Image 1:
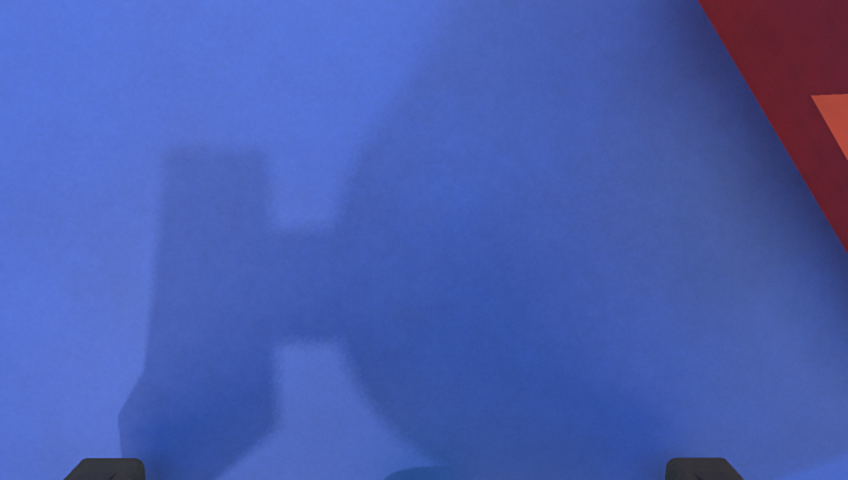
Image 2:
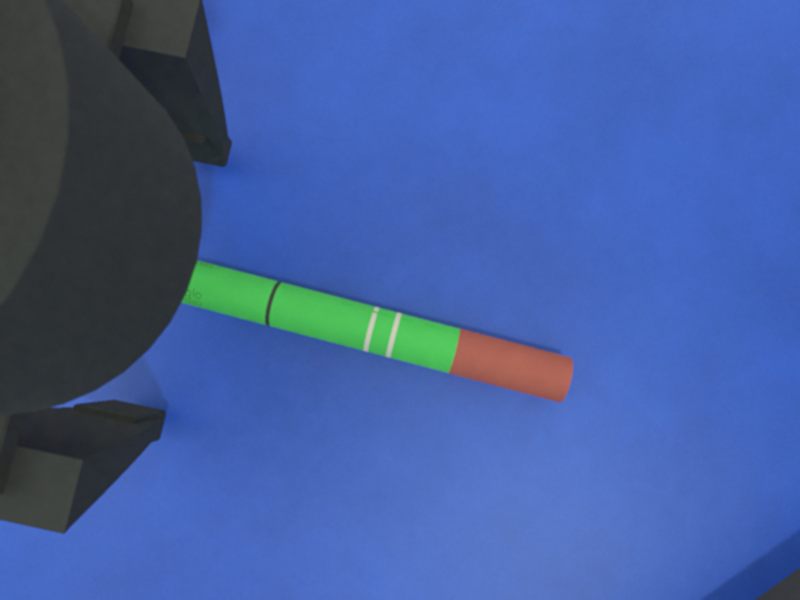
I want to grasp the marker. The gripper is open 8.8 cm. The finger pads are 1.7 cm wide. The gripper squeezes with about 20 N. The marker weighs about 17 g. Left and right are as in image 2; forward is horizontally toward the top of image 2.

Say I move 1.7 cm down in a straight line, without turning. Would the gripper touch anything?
Yes.
